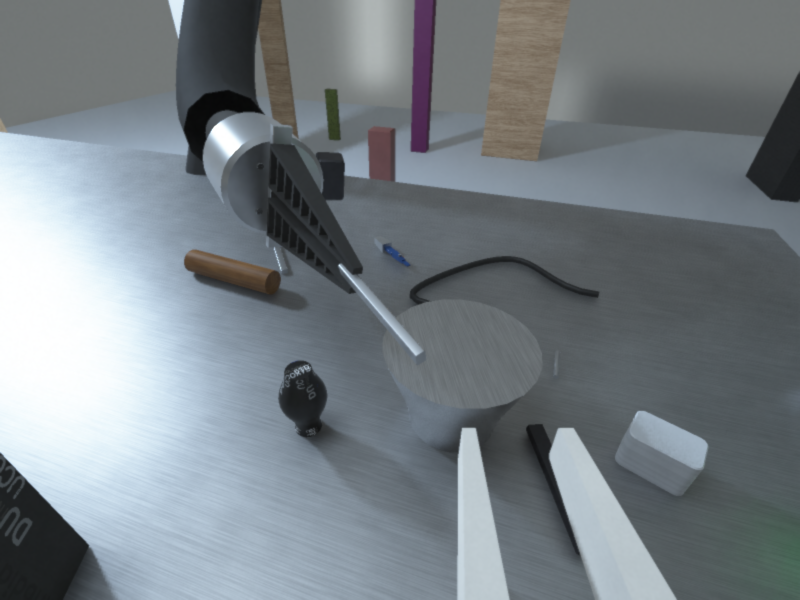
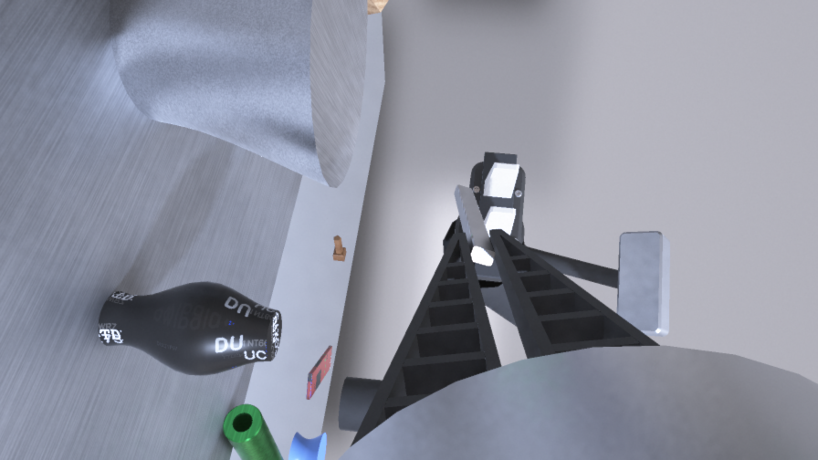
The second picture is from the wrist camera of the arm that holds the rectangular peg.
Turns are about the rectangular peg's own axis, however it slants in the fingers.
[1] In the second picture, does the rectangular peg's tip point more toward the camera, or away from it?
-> Away

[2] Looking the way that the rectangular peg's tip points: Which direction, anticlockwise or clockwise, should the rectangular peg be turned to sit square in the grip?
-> Anticlockwise
